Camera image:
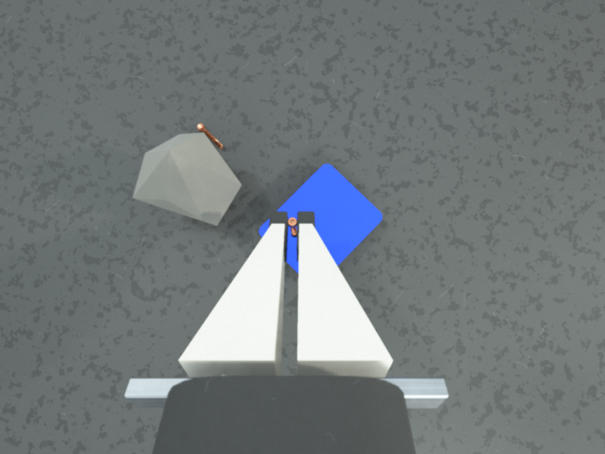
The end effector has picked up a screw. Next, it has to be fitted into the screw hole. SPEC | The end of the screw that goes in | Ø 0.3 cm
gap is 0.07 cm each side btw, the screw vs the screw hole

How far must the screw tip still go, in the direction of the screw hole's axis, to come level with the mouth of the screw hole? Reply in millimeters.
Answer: Unclear from nearly end-on: roughly 7 to 28 mm. A look from the side would settle it.
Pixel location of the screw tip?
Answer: (293,232)
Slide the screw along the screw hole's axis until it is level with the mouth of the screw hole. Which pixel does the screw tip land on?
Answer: (294,235)
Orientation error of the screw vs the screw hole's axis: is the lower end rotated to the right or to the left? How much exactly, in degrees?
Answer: right, 1°
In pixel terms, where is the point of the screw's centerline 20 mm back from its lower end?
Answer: (292,222)
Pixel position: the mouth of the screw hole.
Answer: (294,233)
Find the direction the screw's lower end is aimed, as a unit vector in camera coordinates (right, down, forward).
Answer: [0.01, 0.26, 0.96]
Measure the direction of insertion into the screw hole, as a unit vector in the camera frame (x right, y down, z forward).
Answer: [0.00, 0.10, 0.99]
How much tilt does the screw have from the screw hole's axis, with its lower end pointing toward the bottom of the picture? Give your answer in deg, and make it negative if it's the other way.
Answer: 9
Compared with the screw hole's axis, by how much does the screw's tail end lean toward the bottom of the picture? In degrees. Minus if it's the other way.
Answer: -9
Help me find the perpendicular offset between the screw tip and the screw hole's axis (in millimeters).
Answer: 0.8 mm
